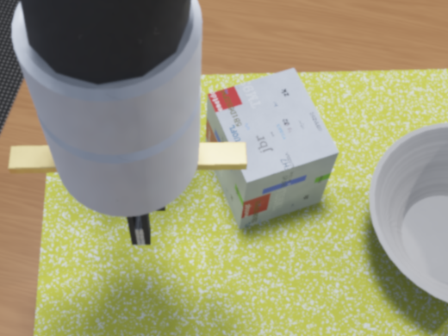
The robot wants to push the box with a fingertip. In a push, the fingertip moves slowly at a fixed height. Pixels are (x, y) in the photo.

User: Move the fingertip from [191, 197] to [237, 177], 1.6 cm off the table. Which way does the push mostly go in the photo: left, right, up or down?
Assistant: right

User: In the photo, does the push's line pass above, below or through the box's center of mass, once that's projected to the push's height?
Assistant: Through it

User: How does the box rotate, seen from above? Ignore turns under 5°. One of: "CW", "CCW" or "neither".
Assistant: neither
